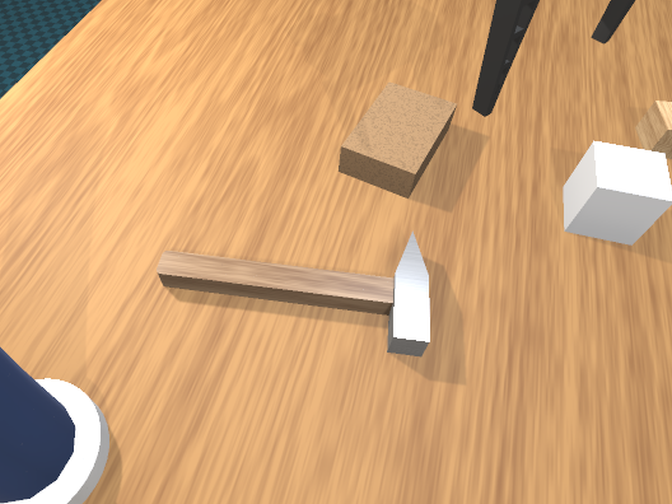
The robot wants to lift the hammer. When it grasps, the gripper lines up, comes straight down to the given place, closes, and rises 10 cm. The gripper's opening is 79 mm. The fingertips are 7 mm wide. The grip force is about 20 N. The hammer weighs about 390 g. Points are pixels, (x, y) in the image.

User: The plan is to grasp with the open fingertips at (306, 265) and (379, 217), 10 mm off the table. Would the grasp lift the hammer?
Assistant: No
